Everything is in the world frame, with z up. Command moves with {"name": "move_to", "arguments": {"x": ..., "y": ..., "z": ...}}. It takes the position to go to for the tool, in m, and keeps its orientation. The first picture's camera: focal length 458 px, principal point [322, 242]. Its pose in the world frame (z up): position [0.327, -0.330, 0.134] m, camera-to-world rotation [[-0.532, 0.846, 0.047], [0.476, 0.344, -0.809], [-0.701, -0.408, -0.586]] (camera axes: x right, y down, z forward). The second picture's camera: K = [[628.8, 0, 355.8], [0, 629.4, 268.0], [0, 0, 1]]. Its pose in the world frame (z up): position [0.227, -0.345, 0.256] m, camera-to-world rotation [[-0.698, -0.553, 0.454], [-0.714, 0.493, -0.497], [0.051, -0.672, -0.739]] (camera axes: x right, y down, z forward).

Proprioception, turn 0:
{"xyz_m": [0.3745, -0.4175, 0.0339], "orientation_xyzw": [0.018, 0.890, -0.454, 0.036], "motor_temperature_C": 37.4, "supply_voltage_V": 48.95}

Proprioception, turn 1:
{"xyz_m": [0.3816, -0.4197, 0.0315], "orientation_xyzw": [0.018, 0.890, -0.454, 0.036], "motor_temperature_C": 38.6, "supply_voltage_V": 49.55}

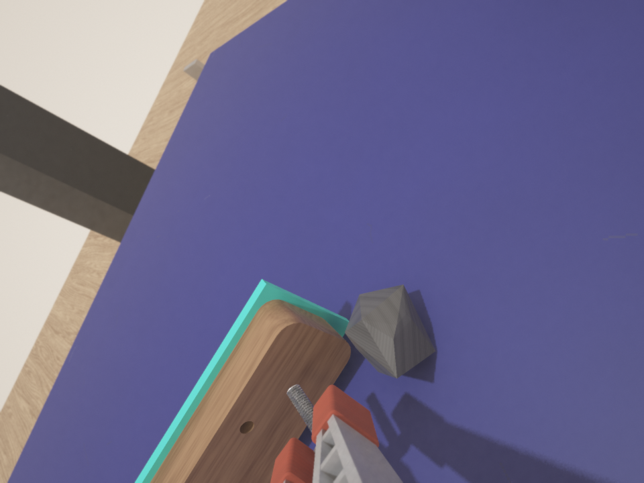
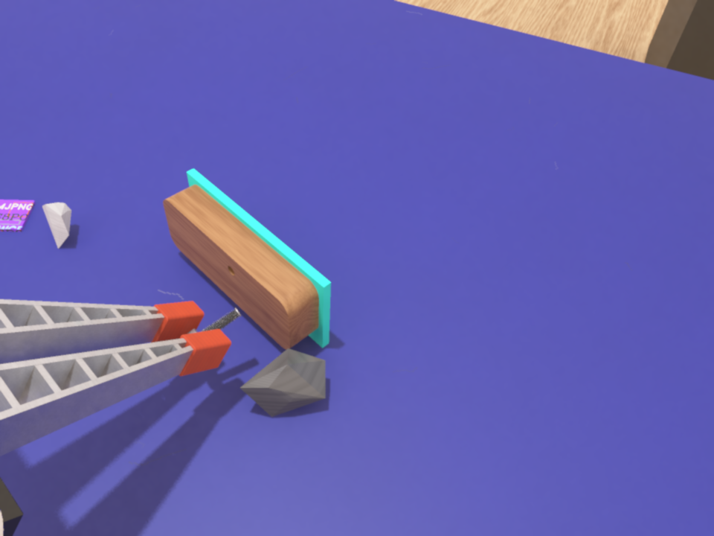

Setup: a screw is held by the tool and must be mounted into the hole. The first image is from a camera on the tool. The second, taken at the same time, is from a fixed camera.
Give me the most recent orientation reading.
[0.018, 0.890, -0.454, 0.036]
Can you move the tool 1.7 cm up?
{"name": "move_to", "arguments": {"x": 0.3816, "y": -0.4197, "z": 0.0485}}
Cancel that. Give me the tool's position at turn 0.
[0.3745, -0.4175, 0.0339]
